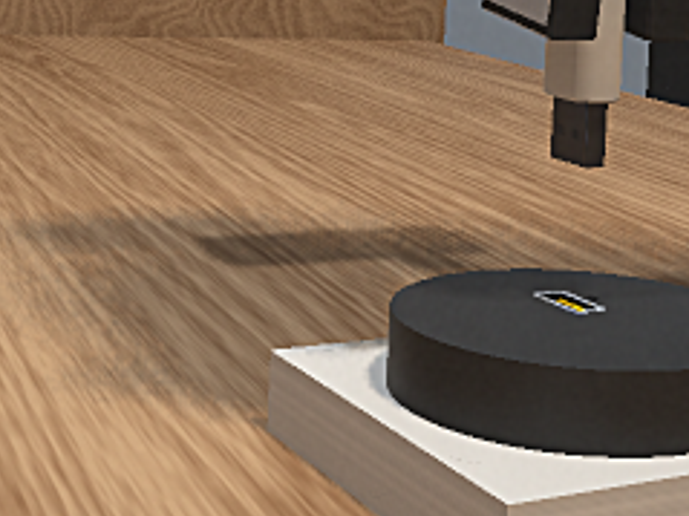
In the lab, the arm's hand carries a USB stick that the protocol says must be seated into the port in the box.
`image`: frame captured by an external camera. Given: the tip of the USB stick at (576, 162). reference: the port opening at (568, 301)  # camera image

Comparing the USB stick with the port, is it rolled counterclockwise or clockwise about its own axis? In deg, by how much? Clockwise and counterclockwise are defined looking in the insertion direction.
clockwise, 4°

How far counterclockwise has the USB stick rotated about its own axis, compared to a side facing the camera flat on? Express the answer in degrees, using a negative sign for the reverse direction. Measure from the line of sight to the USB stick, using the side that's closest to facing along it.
32

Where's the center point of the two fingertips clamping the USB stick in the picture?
(583, 24)

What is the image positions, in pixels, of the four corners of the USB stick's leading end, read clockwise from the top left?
(549, 157), (569, 156), (604, 167), (583, 168)

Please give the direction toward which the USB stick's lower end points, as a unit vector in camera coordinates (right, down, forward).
[-0.05, 1.00, 0.07]

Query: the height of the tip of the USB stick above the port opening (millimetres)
26.0 mm

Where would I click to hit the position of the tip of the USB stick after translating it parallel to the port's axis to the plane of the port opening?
(568, 301)

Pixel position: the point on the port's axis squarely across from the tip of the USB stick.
(577, 162)
